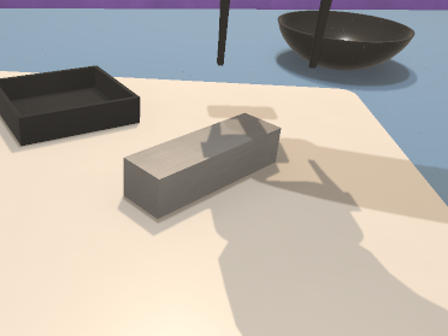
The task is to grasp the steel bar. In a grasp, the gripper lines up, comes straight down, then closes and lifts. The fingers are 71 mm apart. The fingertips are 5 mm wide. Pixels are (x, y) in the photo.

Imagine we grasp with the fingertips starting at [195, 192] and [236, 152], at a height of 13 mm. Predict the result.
A finger hits the steel bar on the way in.
